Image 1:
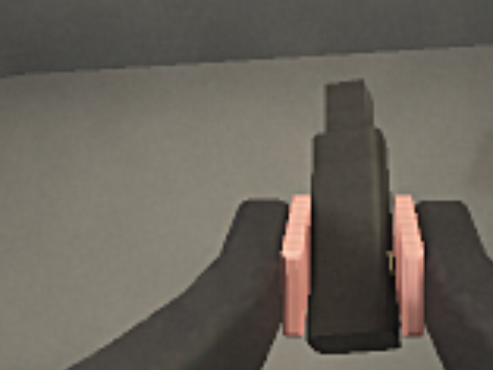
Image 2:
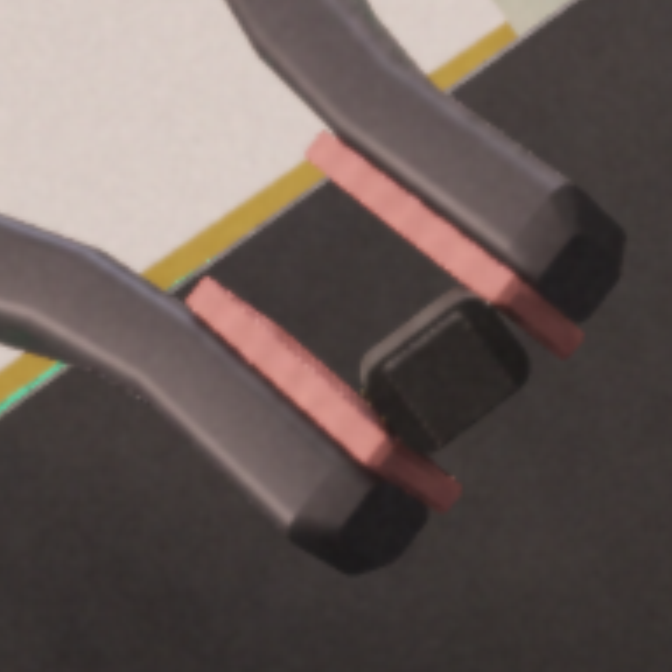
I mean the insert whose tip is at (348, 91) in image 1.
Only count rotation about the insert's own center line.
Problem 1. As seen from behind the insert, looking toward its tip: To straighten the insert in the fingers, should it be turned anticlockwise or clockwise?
Clockwise

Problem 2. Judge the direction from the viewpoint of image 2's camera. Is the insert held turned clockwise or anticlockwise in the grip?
Clockwise

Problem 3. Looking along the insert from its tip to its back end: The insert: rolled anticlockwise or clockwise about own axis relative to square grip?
Clockwise

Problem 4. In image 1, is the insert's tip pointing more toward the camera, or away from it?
Away

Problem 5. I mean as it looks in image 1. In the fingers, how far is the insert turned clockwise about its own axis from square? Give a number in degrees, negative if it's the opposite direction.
-14
